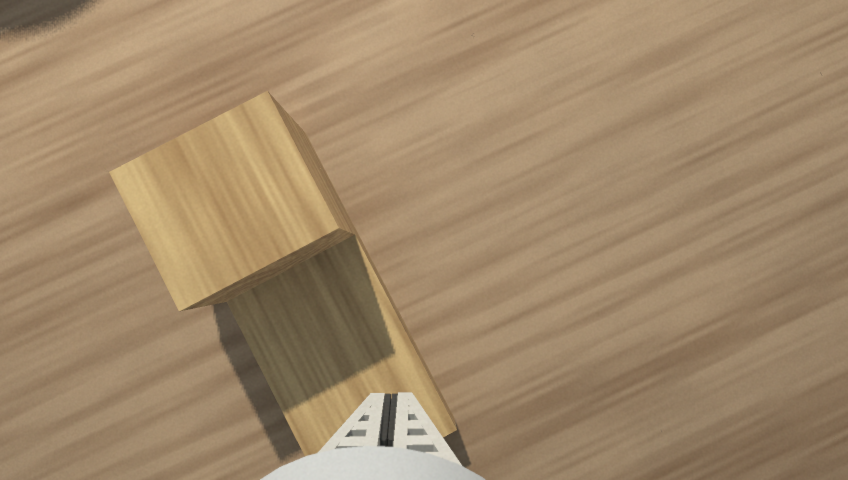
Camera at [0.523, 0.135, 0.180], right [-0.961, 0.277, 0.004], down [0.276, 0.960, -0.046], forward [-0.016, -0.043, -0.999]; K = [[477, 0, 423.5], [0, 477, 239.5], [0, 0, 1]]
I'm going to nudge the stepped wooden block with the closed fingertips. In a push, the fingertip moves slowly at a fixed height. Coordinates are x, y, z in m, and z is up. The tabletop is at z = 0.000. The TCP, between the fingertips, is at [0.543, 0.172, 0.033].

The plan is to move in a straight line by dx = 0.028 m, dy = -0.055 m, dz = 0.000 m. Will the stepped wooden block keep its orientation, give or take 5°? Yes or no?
Yes
